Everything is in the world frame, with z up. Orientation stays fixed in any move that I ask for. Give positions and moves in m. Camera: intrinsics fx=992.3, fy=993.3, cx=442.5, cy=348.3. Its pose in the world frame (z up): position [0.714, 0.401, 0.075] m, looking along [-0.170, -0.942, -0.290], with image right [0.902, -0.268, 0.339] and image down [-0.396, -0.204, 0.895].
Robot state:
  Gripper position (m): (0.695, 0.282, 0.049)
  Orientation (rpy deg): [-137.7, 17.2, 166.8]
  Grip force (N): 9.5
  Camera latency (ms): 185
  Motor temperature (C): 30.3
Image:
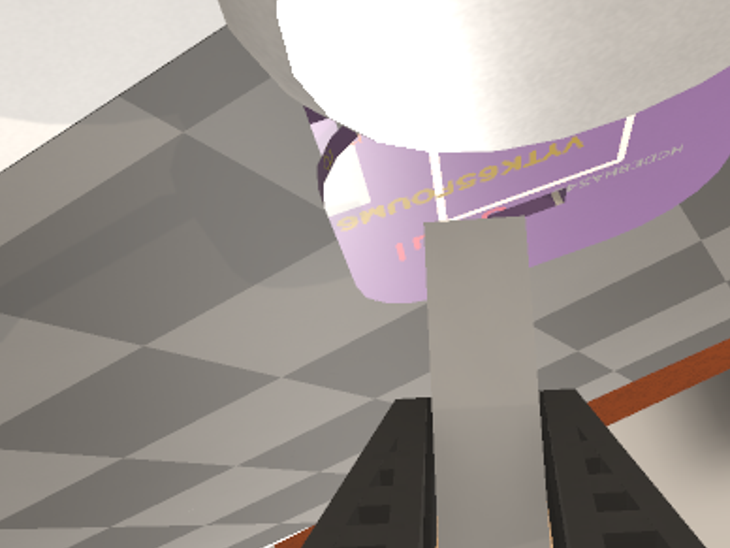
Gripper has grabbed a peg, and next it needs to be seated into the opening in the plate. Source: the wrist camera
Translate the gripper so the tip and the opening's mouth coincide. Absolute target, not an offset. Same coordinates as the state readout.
(0.701, 0.253, 0.038)
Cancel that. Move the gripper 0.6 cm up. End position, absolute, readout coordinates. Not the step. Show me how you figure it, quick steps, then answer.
Now at (0.695, 0.282, 0.049)
Move by (0.000, 0.000, 0.006)
x: 0.695 + 0.000 = 0.695
y: 0.282 + 0.000 = 0.282
z: 0.049 + 0.006 = 0.055
Final answer: (0.695, 0.282, 0.055)
